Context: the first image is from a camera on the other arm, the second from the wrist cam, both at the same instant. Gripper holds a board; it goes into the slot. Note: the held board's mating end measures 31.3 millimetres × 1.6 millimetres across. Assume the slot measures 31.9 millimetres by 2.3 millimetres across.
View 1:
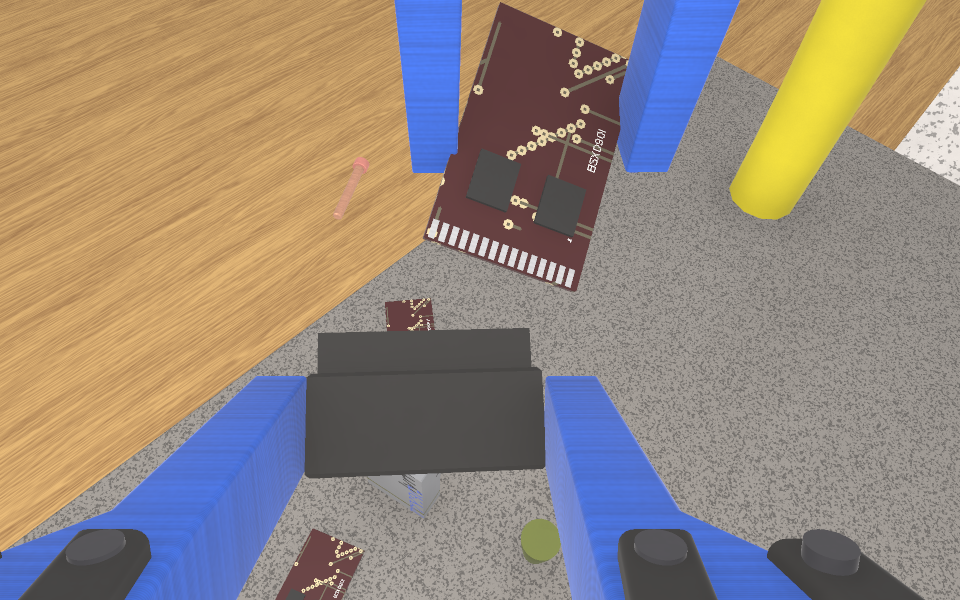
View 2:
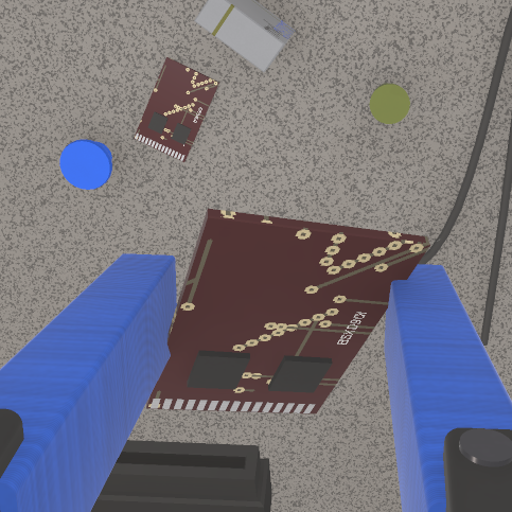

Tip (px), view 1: (500, 266)
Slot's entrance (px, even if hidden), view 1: (425, 333)
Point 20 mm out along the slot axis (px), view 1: (423, 226)
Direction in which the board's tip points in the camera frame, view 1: [-0.28, 0.94, -0.19]
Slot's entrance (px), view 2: (161, 458)
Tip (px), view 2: (234, 407)
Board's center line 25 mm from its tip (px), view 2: (271, 332)
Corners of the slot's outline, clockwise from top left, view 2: (80, 449), (245, 456), (244, 467), (76, 460)
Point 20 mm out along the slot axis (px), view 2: (144, 399)
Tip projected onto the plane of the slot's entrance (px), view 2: (239, 445)
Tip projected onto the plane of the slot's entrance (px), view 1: (503, 334)
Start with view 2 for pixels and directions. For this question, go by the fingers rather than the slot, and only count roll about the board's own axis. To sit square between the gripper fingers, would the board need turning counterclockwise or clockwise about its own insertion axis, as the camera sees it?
Clockwise
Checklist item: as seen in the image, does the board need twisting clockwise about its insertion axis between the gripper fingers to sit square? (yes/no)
Yes
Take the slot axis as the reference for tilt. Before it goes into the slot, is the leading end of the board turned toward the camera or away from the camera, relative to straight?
away
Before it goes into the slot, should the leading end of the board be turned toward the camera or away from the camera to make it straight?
toward
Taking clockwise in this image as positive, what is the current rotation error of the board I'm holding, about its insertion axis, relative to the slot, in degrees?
-11°
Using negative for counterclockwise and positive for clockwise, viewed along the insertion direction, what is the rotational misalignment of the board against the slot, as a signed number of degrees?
-11°
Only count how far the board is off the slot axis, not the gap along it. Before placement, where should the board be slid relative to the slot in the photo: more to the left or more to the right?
It should be slid more to the left.
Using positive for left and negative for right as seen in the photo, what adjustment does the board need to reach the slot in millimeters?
+15 mm
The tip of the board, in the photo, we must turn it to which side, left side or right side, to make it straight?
right
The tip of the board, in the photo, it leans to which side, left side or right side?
left
